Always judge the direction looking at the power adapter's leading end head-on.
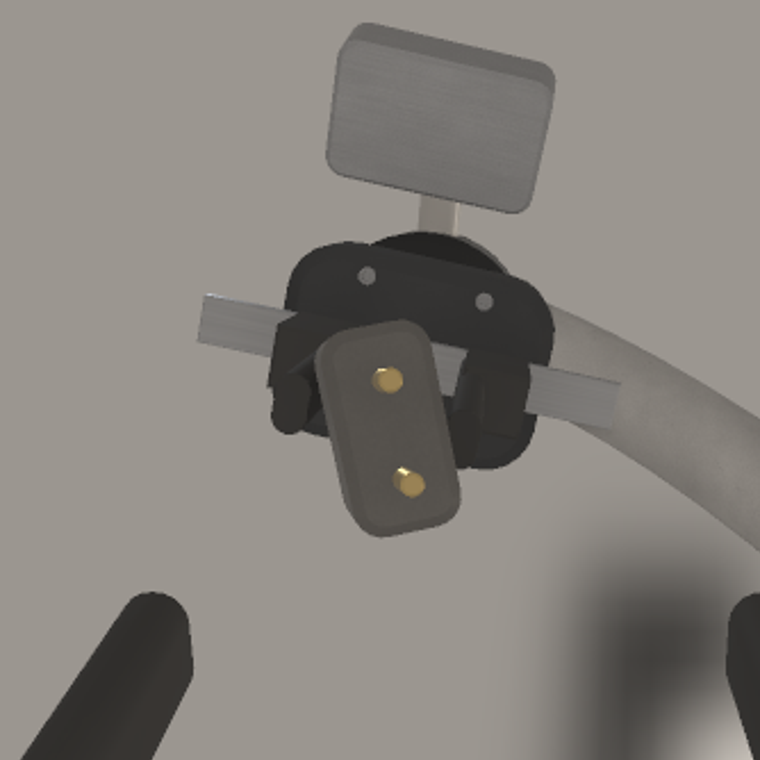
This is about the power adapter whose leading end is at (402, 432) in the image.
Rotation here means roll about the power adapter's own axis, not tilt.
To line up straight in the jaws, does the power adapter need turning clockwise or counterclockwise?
clockwise
